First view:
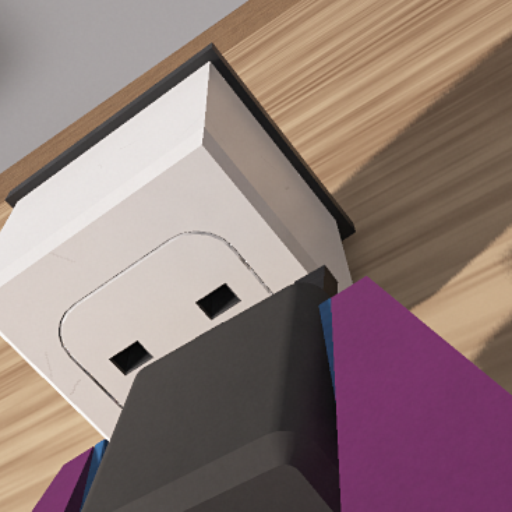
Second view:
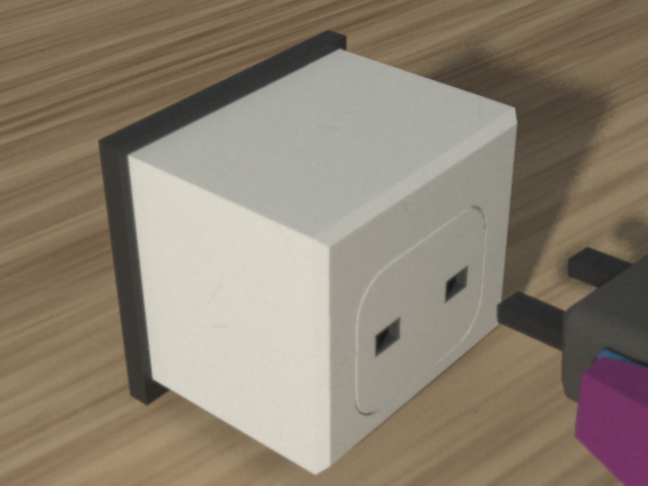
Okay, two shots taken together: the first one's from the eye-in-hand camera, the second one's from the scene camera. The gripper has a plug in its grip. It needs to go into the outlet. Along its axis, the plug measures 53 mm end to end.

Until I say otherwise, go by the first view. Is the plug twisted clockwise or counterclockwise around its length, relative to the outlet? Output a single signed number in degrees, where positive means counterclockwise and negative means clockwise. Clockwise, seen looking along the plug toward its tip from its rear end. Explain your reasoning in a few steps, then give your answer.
Across its tip, its midline runs from (202, 343) to (331, 271)
Matched to the outlet, that would run from (203, 343) to (331, 271)
So it's rolled about 0°
Final answer: 0
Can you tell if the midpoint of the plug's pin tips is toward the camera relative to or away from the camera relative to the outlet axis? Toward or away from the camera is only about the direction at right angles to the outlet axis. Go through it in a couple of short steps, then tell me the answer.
The first view: tip at (265, 308), outlet at (174, 330)
The second view: tip at (541, 282), outlet at (423, 309)
Let g be the gap along the axis, d the offset away from the first view's camera, and s the offset to the right in the first view
s ≈ 16.9 mm
In the first view it looks -5.3 mm out along the axis: 0.57 g + 0.82 d - 0.07 s = -5.3
In the second view it looks 18.7 mm out along the axis: 0.89 g + 0.02 d + 0.46 s = 18.7
Solving: g = 12.6 mm, d = -13.8 mm
Final answer: Toward
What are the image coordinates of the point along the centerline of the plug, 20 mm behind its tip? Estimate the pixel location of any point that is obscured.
(251, 380)
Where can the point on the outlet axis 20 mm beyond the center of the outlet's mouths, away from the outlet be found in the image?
(166, 397)
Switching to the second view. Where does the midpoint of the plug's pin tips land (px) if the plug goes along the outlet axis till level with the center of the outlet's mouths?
(487, 259)
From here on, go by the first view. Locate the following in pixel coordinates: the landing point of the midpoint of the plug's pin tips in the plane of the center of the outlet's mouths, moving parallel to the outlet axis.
(262, 271)
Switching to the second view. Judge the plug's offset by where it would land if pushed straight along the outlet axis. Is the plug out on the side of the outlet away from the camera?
Yes
